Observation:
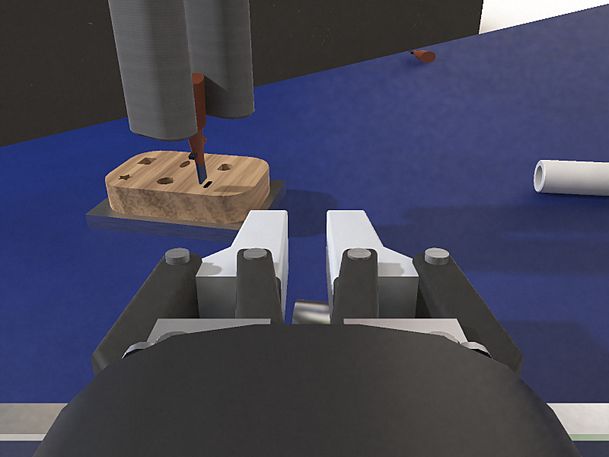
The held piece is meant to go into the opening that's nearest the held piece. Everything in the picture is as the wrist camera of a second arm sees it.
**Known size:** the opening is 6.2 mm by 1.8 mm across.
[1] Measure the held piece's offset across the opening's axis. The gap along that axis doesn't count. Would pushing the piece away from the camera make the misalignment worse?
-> No

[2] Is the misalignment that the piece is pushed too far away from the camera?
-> No

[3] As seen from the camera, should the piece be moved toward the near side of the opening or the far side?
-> far

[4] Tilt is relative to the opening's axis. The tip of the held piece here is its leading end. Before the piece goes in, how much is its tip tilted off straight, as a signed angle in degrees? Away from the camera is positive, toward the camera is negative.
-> +6.4°

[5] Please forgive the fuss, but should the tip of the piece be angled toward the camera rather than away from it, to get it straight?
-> Yes

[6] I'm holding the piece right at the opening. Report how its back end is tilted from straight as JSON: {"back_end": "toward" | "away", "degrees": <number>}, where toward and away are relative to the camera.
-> {"back_end": "toward", "degrees": 6.4}

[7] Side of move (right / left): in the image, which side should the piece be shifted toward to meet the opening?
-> Right

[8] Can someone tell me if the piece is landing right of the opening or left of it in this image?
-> It's landing left of it.

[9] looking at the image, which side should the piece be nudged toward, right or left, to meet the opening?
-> right

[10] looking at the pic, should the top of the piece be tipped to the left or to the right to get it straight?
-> right
